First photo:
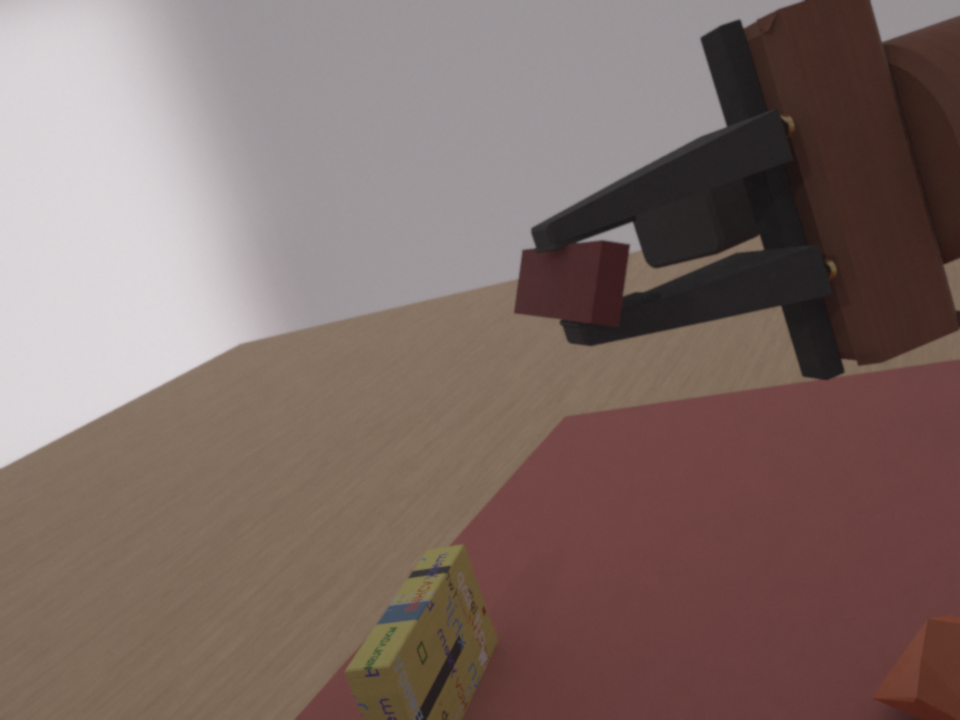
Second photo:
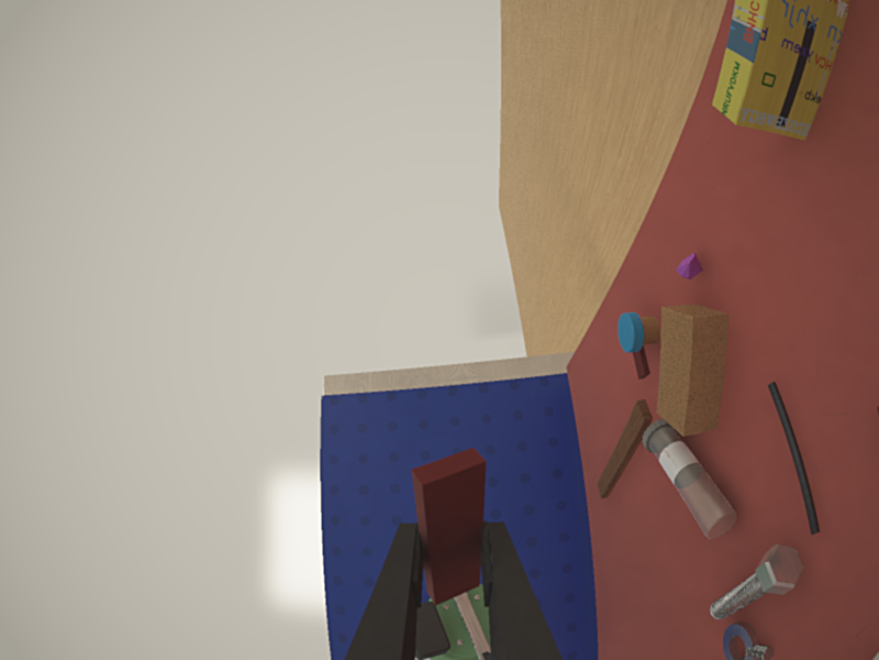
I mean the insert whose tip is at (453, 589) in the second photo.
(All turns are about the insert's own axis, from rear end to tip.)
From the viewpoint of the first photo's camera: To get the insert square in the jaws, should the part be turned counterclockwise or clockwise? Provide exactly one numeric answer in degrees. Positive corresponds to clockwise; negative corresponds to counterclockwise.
-27.3
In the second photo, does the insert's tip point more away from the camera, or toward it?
Away
